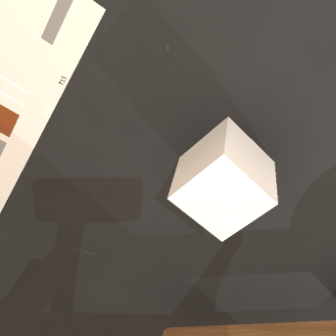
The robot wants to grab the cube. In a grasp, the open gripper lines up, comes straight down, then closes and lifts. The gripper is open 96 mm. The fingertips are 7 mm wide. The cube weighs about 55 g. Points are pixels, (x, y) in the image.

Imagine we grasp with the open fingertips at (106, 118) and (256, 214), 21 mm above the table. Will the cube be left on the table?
No.
